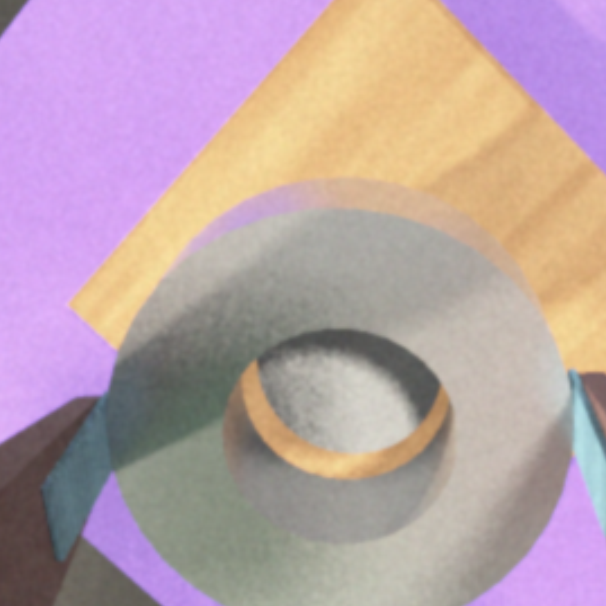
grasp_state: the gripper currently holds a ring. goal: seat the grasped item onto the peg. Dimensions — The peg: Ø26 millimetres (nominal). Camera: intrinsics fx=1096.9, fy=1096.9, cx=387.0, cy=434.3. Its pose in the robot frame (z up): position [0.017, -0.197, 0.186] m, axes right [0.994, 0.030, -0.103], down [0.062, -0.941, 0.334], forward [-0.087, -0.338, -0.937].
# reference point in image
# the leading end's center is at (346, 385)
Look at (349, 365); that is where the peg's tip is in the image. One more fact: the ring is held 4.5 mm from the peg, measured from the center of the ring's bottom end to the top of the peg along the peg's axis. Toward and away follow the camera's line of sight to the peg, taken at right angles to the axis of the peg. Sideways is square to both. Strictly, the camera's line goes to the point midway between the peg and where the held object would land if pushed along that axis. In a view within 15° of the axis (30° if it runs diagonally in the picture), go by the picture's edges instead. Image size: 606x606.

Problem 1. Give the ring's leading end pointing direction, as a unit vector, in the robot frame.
[-0.10, 0.07, -0.99]

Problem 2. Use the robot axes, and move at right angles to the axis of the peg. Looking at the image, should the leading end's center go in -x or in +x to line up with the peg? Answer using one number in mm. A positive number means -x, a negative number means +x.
+0.3

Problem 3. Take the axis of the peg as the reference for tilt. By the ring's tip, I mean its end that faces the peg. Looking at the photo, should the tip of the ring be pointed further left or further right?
It should be pointed further right.

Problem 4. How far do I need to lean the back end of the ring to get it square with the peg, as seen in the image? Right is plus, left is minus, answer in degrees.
-7°

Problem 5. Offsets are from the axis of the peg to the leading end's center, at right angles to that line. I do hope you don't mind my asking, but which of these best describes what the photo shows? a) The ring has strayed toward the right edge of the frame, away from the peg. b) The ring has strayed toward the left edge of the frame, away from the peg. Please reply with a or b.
a

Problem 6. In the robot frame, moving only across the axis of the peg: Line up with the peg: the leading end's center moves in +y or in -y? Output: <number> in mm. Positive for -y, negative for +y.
-1.4

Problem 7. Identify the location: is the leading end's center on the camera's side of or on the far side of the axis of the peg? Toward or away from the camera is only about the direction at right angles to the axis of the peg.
Far side

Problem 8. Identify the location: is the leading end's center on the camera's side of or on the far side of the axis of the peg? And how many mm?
Far side, 1.2 mm

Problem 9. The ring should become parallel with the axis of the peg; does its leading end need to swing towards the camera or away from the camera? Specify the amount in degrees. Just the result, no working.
Away, 1°

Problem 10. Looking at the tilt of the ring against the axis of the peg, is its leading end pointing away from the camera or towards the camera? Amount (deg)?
Towards, 1°

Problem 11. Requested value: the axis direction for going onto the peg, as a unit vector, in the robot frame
[0.00, 0.00, -1.00]
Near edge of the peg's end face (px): (389, 283)
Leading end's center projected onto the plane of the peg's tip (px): (351, 375)
